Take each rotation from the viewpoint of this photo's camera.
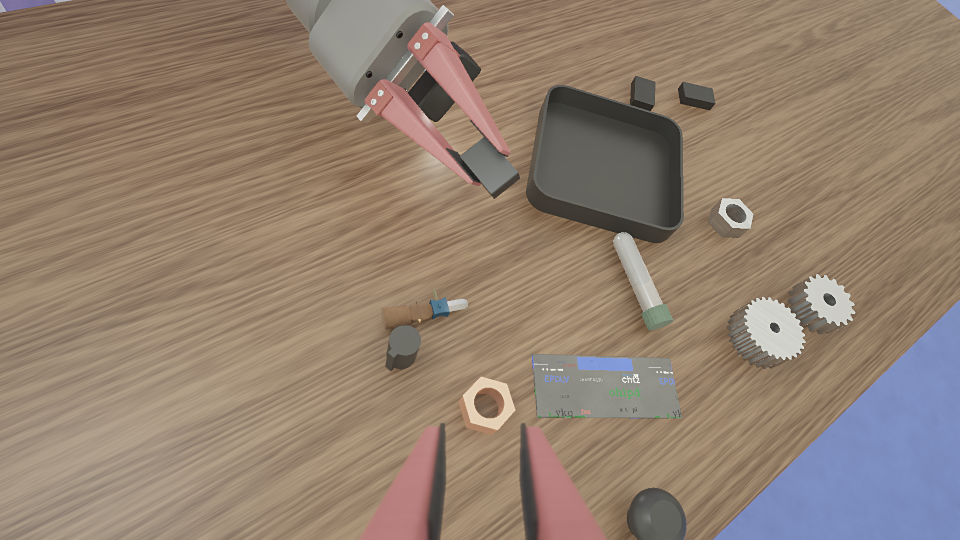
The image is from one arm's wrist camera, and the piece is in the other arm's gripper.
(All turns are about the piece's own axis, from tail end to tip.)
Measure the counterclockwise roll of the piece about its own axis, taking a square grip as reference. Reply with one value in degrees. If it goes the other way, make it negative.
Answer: -19
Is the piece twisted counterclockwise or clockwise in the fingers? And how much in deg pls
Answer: 19° clockwise
